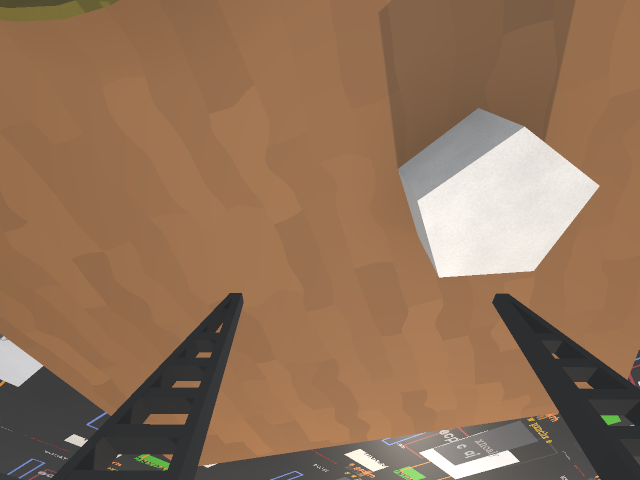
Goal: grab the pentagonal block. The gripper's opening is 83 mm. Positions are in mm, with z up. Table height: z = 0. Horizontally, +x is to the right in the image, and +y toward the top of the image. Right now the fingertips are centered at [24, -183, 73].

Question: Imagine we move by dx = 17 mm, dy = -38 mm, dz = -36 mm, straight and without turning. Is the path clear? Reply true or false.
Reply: true

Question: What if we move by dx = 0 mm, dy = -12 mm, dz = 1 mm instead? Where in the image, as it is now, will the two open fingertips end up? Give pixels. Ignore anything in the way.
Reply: [247, 325] and [484, 325]

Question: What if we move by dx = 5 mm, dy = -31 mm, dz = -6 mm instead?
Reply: [268, 343] and [475, 344]
